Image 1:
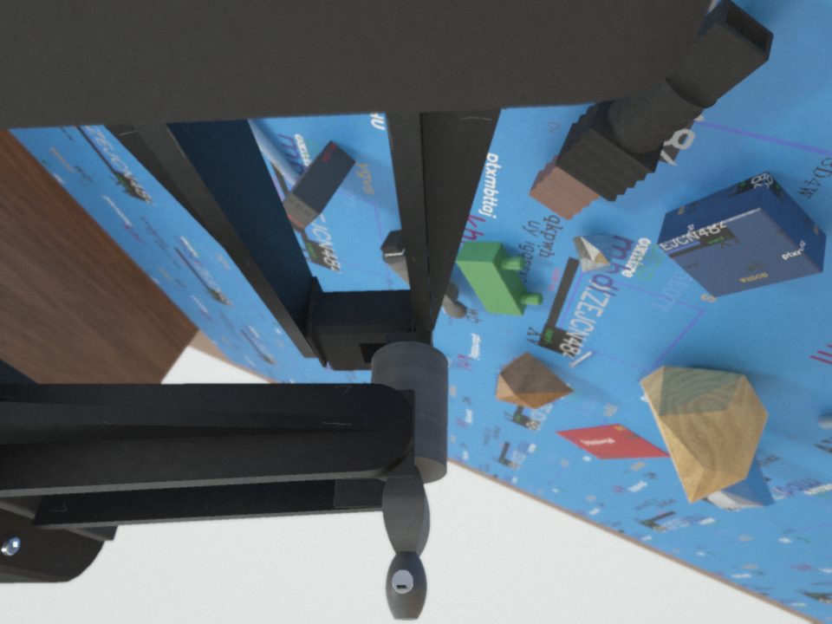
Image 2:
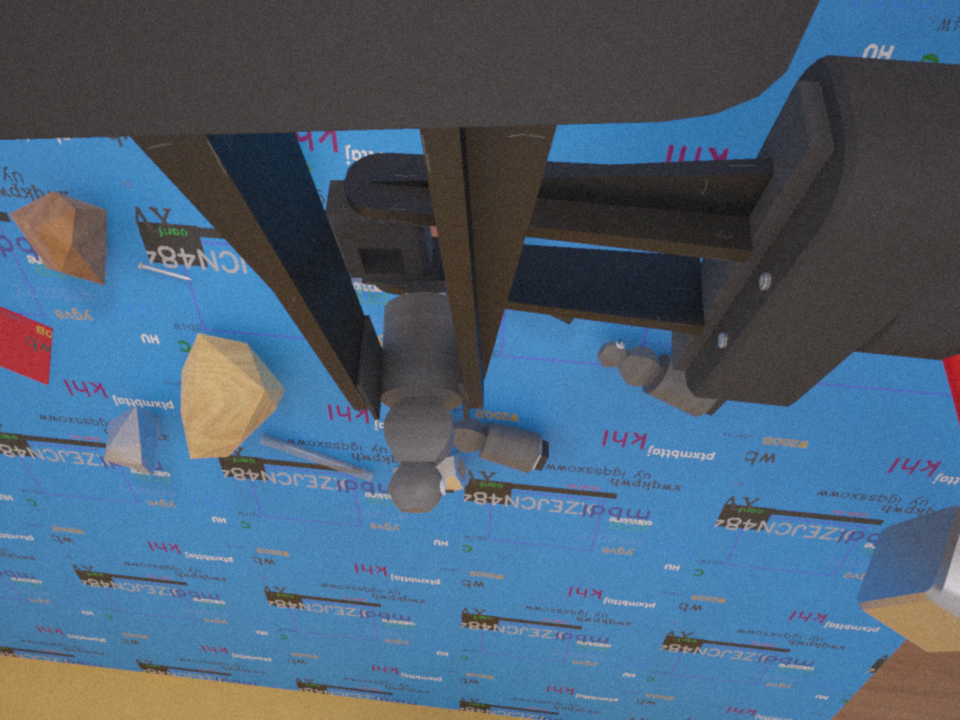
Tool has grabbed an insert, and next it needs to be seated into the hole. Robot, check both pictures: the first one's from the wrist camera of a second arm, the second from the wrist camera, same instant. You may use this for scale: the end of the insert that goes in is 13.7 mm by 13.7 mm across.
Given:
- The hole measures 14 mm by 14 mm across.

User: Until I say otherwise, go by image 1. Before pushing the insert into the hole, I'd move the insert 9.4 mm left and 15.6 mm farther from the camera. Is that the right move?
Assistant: Not yet. Roll the insert 2° clockwise, as seen from its back end. Then make that move, and slide it straight in.
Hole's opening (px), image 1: [382, 353]
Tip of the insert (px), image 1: [410, 342]
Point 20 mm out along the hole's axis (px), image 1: [379, 406]
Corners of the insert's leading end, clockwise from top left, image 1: [387, 332], [429, 331], [432, 352], [392, 353]
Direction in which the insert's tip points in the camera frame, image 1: [0.00, -0.82, 0.57]
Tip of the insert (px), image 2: [427, 291]
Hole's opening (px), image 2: [382, 261]
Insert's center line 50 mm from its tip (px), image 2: [420, 427]
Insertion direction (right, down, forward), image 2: [0.00, -0.88, 0.47]
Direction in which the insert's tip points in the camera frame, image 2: [0.00, -0.88, 0.47]
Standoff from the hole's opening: 4.7 mm
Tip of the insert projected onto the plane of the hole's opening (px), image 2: [428, 280]
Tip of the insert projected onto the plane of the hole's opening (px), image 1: [410, 330]
